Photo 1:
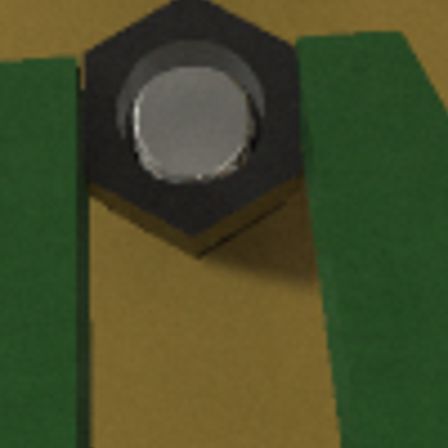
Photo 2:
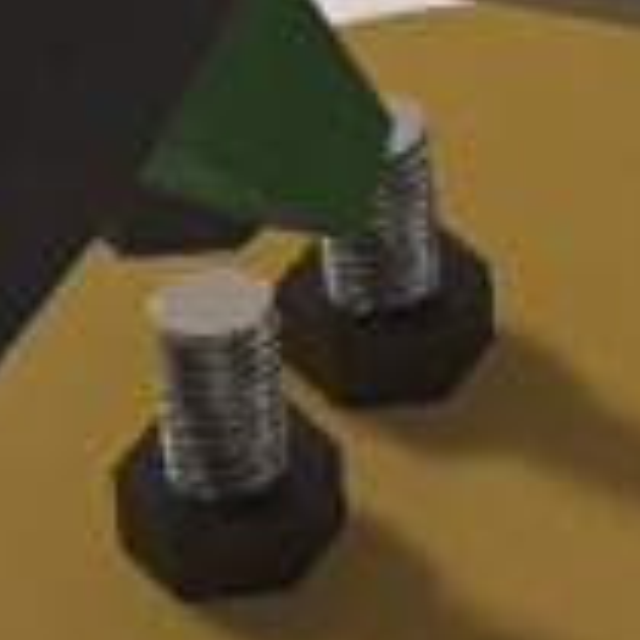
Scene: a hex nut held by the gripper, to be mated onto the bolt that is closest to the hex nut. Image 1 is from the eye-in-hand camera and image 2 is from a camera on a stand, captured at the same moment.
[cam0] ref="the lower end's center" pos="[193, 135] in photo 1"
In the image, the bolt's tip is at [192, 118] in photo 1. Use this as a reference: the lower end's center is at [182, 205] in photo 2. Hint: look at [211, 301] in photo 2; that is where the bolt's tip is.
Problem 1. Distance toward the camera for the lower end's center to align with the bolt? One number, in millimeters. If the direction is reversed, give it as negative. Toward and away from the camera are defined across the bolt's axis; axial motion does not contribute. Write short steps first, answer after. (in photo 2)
Lower end at [182, 205], bolt at [211, 301]
Gap along the axis ≈ 6.8 mm
Pushed straight on, it lands at [194, 322]
Its miss has a component of 18.9 px toward the camera
Scale that way ≈ 12.27 px/mm
Offset = 18.9 / 12.27 = 1.5 mm
Final answer: -1.5

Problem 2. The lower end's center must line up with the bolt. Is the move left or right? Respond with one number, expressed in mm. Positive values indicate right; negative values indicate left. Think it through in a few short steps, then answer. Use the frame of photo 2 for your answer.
Lower end at [182, 205], bolt at [211, 301]
Gap along the axis ≈ 6.8 mm
Pushed straight on, it lands at [194, 322]
Its miss has a component of 19.1 px left
Scale that way ≈ 21.47 px/mm
Offset = 19.1 / 21.47 = 0.9 mm
Final answer: 0.9

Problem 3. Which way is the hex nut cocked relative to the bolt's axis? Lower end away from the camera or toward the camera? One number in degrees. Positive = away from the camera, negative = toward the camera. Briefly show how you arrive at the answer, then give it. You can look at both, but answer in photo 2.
Lower end at [182, 205]
10 mm back along its center line: [170, 18]
If it were straight, that would be at [164, 26]
The difference has a component of 6.8 px away from the camera
At about 11.64 px/mm, that's 6.8 / 11.64 = 0.6 mm
Its top leans asin(0.6 / 10) = 3° that way, so its lower end points toward the camera
Final answer: -3

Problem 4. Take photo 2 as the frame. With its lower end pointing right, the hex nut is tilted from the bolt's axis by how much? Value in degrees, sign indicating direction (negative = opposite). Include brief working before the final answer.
Lower end at [182, 205]
10 mm back along its center line: [170, 18]
If it were straight, that would be at [164, 26]
The difference has a component of 7.1 px right
At about 22.3 px/mm, that's 7.1 / 22.3 = 0.3 mm
Its top leans asin(0.3 / 10) = 2° that way, so its lower end points left
Final answer: -2
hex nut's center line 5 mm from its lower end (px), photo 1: [191, 112]
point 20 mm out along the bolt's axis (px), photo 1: [187, 47]
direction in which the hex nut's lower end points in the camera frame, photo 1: [-0.01, 0.36, 0.93]
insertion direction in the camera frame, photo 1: [-0.02, 0.30, 0.95]
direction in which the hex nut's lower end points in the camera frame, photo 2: [-0.04, 0.90, 0.43]
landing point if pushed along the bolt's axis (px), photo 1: [194, 154]
